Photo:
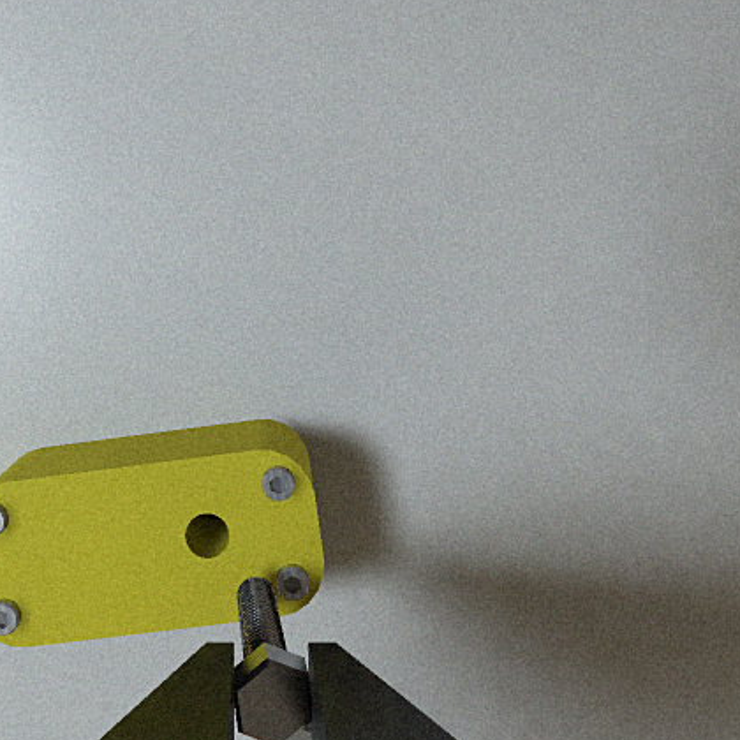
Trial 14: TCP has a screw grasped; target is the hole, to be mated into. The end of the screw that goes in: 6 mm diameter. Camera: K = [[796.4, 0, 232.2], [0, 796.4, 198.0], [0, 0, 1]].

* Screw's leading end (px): [255, 595]
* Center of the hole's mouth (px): [207, 535]
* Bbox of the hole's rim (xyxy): [185, 513, 229, 558]
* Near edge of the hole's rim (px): [210, 513]
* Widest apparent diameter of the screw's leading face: 38 px
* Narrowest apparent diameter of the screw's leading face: 37 px
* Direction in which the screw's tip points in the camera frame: [-0.05, 0.03, 1.00]
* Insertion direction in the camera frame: [0.05, 0.03, 1.00]
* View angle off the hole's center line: 22°
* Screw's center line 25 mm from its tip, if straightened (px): [250, 688]
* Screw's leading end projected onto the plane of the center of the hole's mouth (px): [255, 581]
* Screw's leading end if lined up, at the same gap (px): [204, 547]
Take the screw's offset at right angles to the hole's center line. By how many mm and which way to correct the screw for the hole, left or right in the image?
8.7 mm left
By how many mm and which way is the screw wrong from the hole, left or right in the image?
8.7 mm right
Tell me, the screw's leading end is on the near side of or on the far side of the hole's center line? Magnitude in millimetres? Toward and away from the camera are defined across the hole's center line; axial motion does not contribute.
Far side, 6.1 mm
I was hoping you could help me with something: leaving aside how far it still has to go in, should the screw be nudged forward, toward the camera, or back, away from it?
forward
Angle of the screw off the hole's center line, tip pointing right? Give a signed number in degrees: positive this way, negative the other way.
-6
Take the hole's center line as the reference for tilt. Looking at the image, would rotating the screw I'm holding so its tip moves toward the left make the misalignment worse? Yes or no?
Yes
